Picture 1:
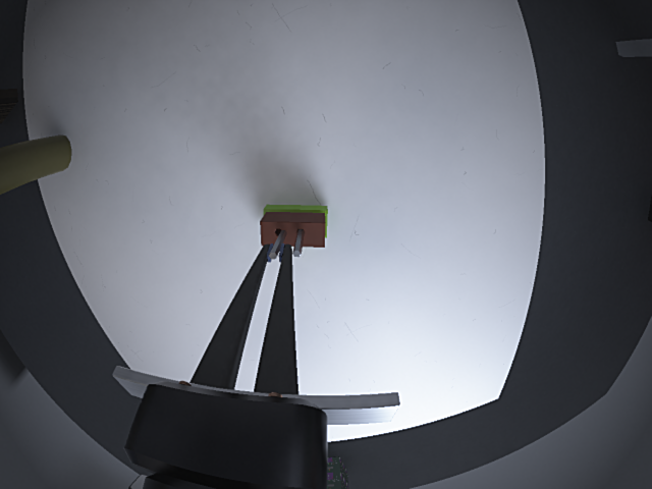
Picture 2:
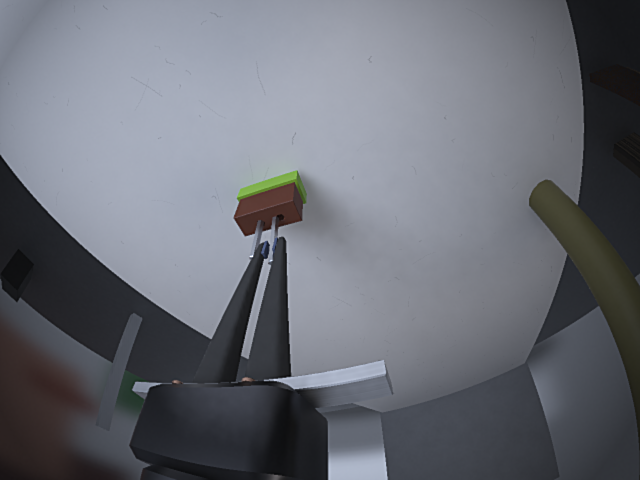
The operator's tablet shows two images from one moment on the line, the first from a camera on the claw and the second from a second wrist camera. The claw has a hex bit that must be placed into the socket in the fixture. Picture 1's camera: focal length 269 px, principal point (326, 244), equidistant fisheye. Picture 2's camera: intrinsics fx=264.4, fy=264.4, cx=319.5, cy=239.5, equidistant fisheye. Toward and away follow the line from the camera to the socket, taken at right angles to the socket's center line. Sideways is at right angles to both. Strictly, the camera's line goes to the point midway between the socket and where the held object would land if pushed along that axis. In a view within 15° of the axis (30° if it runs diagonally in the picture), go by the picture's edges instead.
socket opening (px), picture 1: (278, 232)
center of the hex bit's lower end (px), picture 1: (283, 233)
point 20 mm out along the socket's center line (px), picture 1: (274, 241)
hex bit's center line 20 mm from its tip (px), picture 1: (279, 241)
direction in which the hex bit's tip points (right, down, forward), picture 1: [0.00, -0.35, 0.94]
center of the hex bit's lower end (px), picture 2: (275, 218)
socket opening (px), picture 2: (280, 217)
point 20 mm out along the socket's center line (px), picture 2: (278, 233)
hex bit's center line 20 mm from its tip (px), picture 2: (274, 235)
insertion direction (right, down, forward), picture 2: [-0.03, -0.67, 0.75]
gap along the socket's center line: 0.3 mm
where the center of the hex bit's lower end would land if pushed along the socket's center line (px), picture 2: (275, 218)
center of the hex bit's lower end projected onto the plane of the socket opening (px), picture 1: (283, 232)
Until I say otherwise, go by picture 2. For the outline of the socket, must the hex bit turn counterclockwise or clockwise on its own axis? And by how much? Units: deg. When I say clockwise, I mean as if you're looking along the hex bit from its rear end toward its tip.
Can't tell exactly from this view: probably between 26 degrees clockwise and 9 degrees counterclockwise. A closer look or another angle would help.
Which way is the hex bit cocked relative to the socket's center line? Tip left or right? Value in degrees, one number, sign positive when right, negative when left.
-3
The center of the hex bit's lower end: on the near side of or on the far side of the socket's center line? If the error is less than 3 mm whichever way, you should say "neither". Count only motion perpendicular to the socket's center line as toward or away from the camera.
neither
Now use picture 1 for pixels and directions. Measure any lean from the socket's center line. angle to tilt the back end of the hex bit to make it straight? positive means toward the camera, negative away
-2°
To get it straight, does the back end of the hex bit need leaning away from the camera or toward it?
Away from the camera
